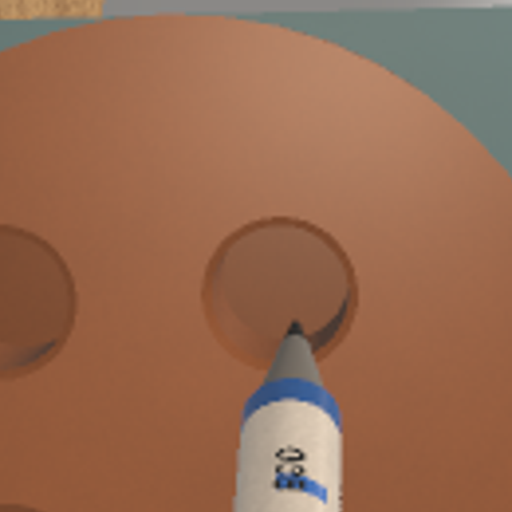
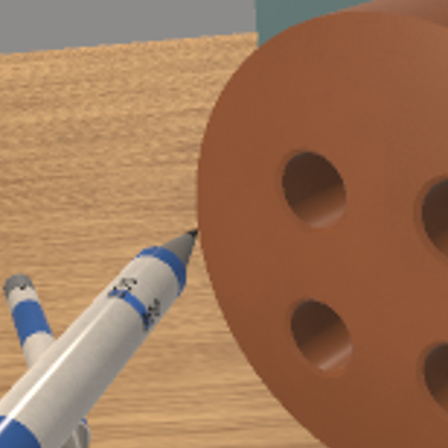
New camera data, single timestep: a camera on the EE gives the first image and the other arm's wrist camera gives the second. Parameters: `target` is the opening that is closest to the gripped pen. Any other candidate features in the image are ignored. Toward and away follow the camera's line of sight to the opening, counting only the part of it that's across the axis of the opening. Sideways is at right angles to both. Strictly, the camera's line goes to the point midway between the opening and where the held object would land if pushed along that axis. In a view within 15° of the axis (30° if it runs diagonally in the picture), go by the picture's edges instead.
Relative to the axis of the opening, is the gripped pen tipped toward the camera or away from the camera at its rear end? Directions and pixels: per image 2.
toward

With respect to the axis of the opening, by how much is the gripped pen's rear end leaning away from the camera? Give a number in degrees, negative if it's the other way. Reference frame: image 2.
-21

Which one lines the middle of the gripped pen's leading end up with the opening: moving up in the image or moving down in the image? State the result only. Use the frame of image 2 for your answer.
down

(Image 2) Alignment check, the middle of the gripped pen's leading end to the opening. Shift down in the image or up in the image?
down
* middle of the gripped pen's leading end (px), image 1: (295, 324)
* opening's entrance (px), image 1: (279, 294)
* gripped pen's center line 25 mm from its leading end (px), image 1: (289, 459)
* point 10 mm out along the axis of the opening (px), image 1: (276, 304)
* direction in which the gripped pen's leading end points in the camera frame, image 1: [-0.02, -0.45, 0.89]
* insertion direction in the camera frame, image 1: [-0.02, -0.05, 1.00]
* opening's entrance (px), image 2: (310, 192)
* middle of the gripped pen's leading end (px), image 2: (195, 231)
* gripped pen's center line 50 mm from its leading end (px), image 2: (75, 371)
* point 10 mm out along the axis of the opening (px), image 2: (280, 206)
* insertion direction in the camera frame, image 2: [0.69, -0.28, 0.67]
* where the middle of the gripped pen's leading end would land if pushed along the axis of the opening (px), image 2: (306, 178)
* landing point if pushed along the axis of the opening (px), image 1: (303, 288)
